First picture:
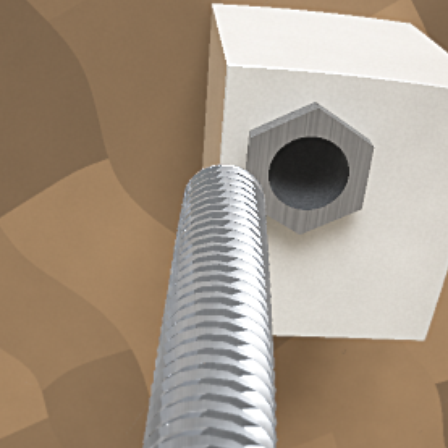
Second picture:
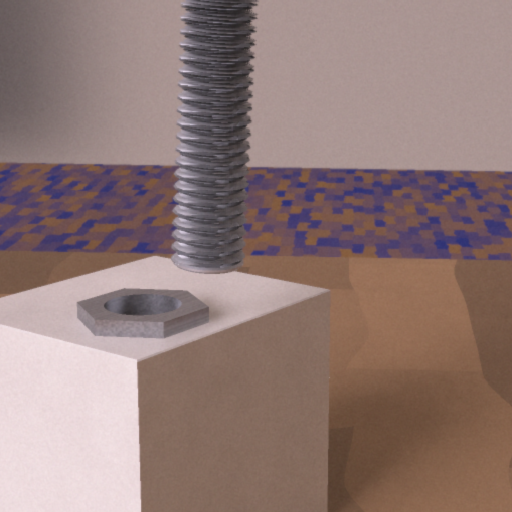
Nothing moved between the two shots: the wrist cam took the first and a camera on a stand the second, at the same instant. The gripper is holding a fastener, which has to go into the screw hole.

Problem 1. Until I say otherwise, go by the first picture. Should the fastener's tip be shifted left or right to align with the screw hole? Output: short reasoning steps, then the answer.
Tip at (223, 199), screw hole at (309, 174)
Gap along the axis ≈ 12.3 mm
Pushed straight in, it lands at (220, 172)
Its miss has a component of 85.4 px left
Scale that way ≈ 4.76 px/mm
Offset = 85.4 / 4.76 = 17.9 mm
Final answer: right

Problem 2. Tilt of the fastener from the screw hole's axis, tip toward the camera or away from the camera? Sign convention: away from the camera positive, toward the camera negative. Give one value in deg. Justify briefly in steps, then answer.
Tip at (223, 199)
50 mm back along its center line: (214, 372)
If it were straight, that would be at (244, 377)
The difference has a component of 10.6 px toward the camera
At about 5.59 px/mm, that's 10.6 / 5.59 = 1.9 mm
Its rear end leans asin(1.9 / 50) = 2° that way, so its tip points away from the camera
Final answer: 2

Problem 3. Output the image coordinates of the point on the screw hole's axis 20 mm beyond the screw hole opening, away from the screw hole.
(326, 221)

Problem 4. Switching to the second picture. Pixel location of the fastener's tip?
(207, 263)

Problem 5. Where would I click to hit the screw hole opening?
(142, 304)

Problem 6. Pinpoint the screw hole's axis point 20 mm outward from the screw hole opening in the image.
(140, 217)

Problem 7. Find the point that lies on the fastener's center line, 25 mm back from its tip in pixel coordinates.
(213, 149)

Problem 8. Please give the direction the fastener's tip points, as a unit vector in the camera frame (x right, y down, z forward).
[-0.07, 0.95, 0.30]

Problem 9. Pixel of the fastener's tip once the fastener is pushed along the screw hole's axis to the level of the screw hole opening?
(208, 318)
